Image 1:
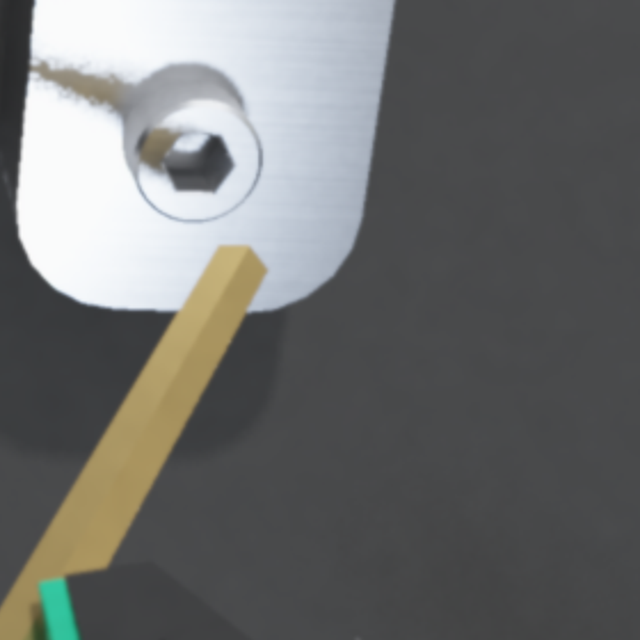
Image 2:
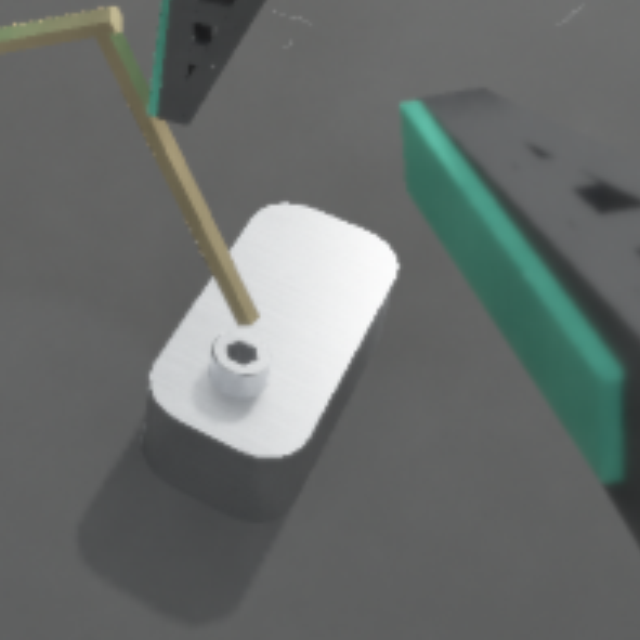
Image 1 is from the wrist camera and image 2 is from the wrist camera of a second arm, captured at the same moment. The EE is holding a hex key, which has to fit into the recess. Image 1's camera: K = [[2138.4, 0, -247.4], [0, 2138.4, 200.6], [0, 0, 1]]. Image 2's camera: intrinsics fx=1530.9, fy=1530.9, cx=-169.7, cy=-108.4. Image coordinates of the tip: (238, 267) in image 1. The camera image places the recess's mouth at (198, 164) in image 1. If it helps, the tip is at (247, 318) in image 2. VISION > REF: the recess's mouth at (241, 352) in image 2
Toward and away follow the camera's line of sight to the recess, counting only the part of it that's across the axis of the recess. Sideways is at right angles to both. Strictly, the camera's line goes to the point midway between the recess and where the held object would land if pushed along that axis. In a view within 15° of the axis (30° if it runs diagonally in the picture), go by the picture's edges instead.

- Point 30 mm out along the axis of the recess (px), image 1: (295, 340)
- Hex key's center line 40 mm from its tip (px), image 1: (36, 619)
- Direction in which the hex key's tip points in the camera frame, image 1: [0.44, -0.43, 0.79]
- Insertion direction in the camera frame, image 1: [0.01, -0.35, 0.93]
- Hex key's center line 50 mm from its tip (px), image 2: (121, 60)
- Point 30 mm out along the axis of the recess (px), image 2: (265, 211)
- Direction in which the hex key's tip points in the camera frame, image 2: [0.45, 0.82, 0.35]
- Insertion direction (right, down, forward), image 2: [0.02, 0.85, 0.53]
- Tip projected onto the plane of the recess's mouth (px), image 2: (238, 368)
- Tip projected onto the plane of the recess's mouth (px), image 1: (206, 208)

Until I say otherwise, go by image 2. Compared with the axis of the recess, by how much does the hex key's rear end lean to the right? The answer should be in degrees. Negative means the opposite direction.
-27

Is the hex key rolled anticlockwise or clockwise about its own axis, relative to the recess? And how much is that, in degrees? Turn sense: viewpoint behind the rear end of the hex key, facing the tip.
Anticlockwise, 13°

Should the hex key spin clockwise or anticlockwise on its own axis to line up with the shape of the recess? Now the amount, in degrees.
Clockwise, 13°

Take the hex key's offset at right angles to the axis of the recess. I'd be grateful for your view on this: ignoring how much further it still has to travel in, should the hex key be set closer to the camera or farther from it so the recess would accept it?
farther
